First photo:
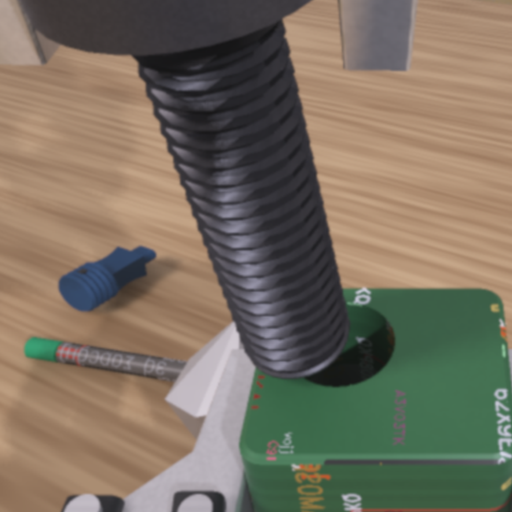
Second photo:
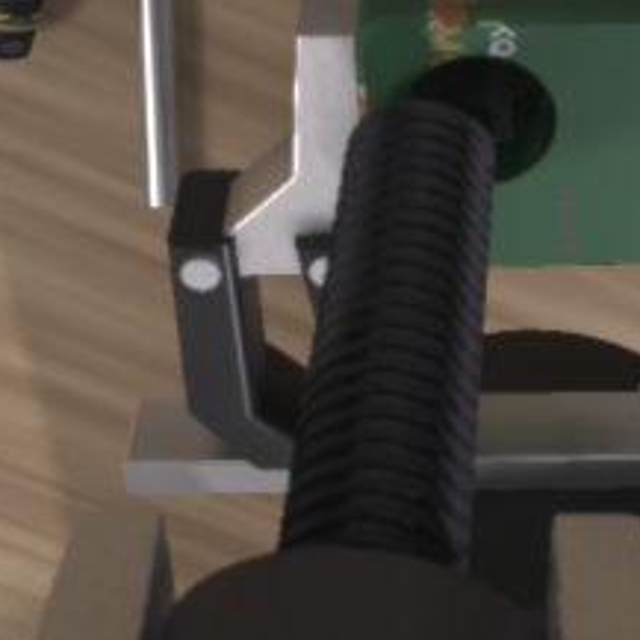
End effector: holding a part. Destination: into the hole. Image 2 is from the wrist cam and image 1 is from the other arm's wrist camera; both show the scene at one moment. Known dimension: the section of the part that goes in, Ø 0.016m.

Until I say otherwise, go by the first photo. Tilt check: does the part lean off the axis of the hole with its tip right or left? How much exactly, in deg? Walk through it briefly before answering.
Tip at (298, 336)
50 mm back along its center line: (215, 57)
If it were straight, that would be at (254, 33)
The difference has a component of 40.2 px left
At about 9.4 px/mm, that's 40.2 / 9.4 = 4.3 mm
Its rear end leans asin(4.3 / 50) = 5° that way, so its tip points right
=> Right, 5 degrees
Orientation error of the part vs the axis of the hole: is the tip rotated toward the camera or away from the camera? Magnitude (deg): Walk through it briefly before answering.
If it were straight, the part would be seen about 42° from end-on
It's seen about 38° from end-on
Its rear end leans 42 - 38 = 4° toward the camera, so its tip points away from the camera
=> Away, 4 degrees
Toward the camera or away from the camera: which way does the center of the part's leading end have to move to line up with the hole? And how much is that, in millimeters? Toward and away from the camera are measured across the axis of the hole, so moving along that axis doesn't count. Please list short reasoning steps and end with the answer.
The first photo: tip at (298, 336), hole at (341, 342)
The second photo: tip at (420, 154), hole at (477, 122)
Let g be the gap along the axis, d the offset away from the first photo's camera, and s the offset to the right in the first photo
s ≈ -6.2 mm
In the first photo it looks 1.7 mm out along the axis: 0.66 g + 0.75 d + 0.03 s = 1.7
In the second photo it looks 3.1 mm out along the axis: 0.55 g - 0.82 d - 0.16 s = 3.1
Solving: g = 3.3 mm, d = -0.4 mm
=> Away, 0.4 mm
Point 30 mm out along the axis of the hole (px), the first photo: (326, 189)
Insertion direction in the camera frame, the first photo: [0.00, 0.81, 0.59]
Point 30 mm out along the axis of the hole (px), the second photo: (482, 307)
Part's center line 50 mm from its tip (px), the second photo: (372, 554)
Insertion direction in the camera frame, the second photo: [0.02, -0.56, 0.83]
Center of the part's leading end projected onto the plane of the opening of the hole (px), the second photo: (420, 136)
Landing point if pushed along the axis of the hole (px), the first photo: (300, 350)
